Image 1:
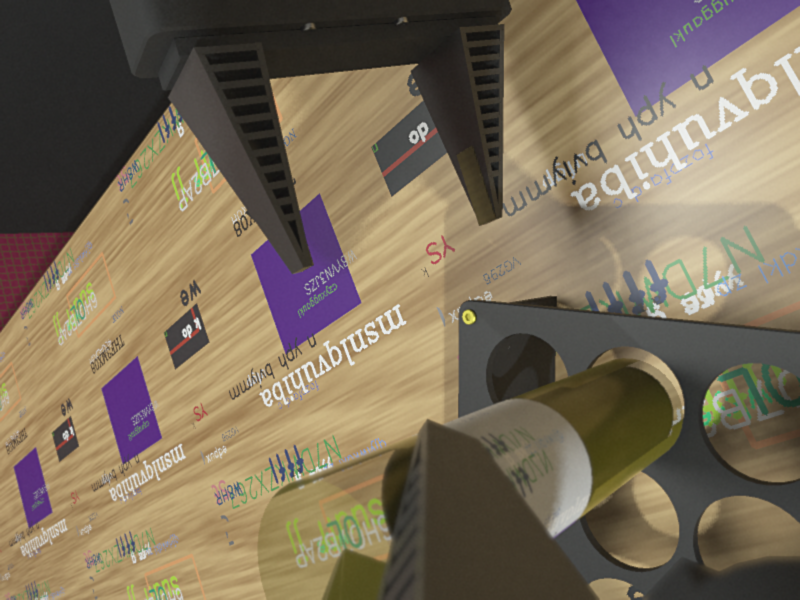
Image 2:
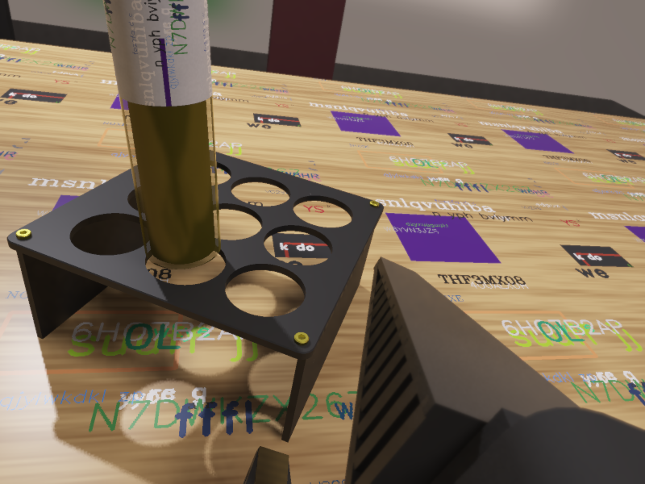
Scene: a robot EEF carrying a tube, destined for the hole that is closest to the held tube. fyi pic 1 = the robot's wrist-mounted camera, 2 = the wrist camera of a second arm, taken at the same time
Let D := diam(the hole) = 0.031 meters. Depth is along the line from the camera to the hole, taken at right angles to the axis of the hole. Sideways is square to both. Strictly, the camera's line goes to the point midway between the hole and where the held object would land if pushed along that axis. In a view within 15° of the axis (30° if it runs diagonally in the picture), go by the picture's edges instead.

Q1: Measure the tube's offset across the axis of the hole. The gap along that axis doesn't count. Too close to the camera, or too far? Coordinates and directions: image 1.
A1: Too close.
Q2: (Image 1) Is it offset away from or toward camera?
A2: Toward
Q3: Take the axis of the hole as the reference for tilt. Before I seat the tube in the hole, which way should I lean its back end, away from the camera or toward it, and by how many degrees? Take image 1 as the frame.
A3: Away from the camera, by 5.1 degrees.
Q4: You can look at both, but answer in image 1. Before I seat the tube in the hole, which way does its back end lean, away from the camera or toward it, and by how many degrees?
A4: Toward the camera, by 5.1 degrees.
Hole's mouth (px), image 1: (629, 400)
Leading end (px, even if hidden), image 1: (630, 409)
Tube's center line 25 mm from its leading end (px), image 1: (595, 428)
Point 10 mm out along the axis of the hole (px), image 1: (613, 407)
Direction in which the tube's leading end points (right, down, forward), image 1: [0.61, -0.07, 0.79]
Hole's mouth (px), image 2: (186, 259)
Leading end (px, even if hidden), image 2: (184, 249)
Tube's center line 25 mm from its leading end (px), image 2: (177, 193)
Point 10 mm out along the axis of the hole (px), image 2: (186, 239)
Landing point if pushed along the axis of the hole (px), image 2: (184, 256)
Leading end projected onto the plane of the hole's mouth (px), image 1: (636, 406)
